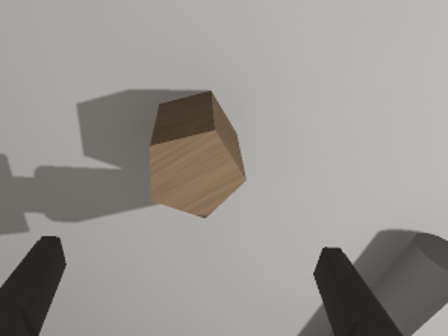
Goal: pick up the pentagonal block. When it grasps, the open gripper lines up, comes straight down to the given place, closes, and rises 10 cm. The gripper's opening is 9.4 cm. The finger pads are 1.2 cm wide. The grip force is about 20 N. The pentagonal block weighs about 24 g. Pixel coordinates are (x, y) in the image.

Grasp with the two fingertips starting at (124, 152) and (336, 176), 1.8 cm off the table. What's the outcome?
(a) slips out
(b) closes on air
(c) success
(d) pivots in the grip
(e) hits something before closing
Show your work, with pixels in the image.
Way in: clear.
The fingers overlap it by 2.4 cm from their tips.
Width at the pads: 3.5 cm
Once gripped, the pads press on it about 5° from head-on.
Weight: about 24 g
Center of mass: (193, 152), 0.5 cm horizontally from the middle of where it's gripped
The pads can hold that.
Answer: c
